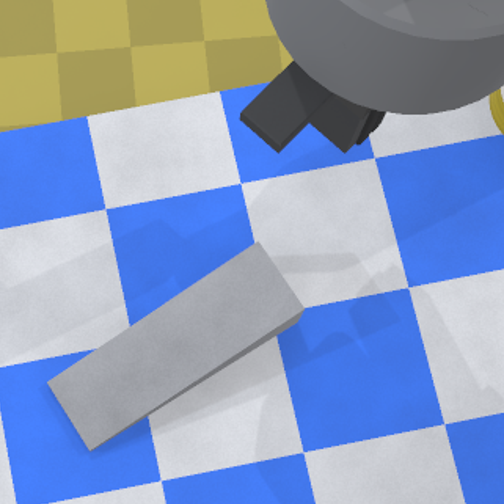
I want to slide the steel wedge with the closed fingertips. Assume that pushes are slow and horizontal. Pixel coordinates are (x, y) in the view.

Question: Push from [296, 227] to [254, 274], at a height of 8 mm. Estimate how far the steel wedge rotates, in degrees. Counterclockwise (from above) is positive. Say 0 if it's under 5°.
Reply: 0
